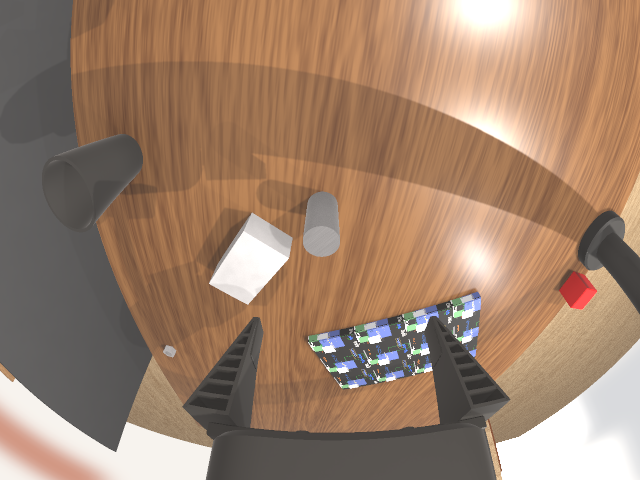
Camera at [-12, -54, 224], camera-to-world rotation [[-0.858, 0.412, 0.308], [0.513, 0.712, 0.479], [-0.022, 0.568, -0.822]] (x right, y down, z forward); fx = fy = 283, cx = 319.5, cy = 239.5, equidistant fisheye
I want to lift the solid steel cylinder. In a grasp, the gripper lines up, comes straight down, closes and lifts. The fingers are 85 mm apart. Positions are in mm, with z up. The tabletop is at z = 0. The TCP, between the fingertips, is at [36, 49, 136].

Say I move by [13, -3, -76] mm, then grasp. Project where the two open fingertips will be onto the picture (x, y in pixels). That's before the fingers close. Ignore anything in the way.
[264, 244] and [382, 244]

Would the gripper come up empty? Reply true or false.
true
